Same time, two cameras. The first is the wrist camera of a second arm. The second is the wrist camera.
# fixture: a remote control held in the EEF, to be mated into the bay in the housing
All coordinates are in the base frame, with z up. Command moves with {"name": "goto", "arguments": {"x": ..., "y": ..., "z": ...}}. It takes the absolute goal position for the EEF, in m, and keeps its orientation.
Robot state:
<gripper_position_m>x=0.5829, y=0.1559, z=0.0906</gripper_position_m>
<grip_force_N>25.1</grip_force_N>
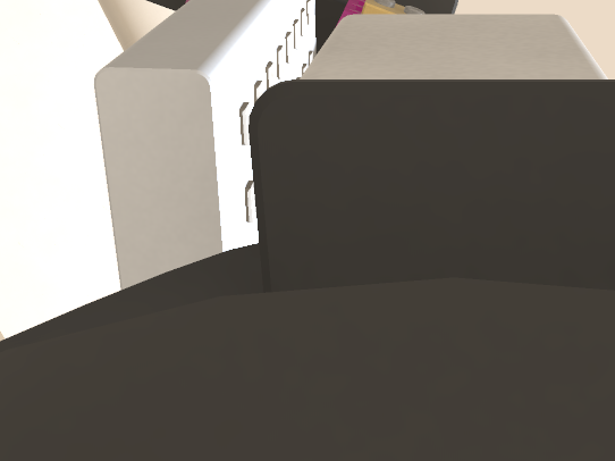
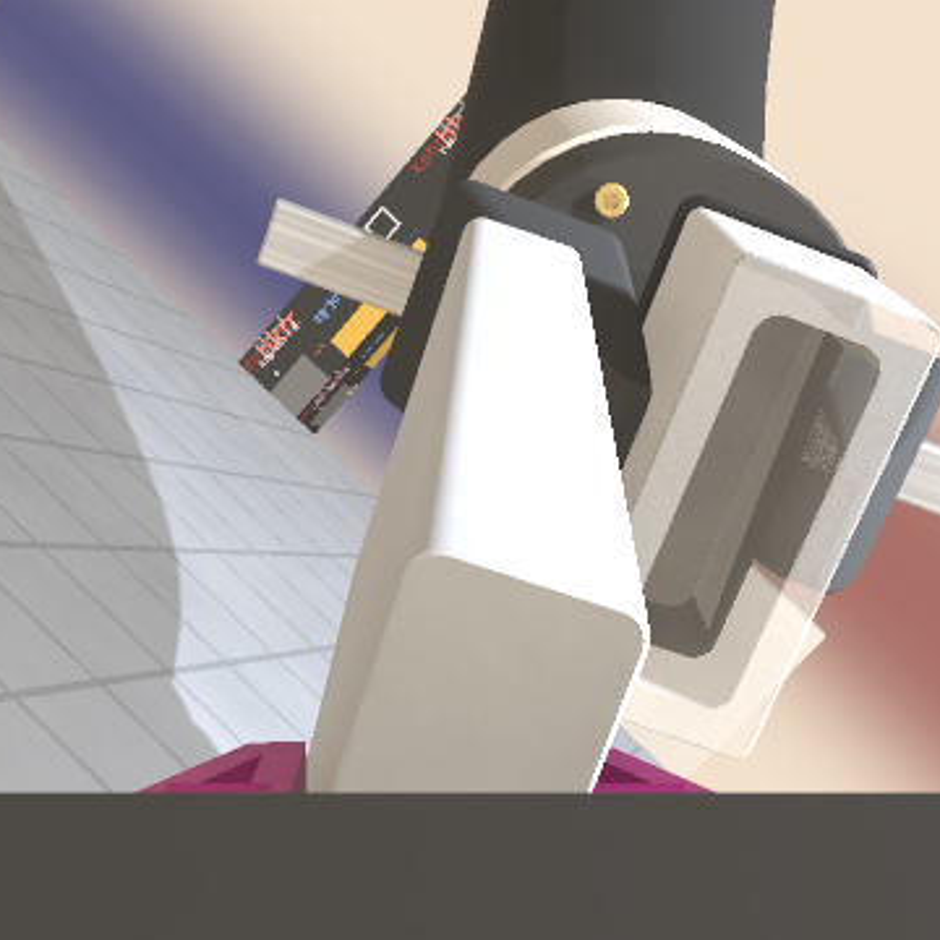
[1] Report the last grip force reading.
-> 25.1 N
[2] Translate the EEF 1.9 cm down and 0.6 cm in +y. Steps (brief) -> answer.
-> Now at x=0.5829, y=0.1559, z=0.0906
Move by x=0.0000, y=0.0060, z=-0.0190
x: 0.5829 + 0.0000 = 0.5829
y: 0.1559 + 0.0060 = 0.1619
z: 0.0906 - 0.0190 = 0.0716
=> {"name": "goto", "arguments": {"x": 0.5829, "y": 0.1619, "z": 0.0716}}
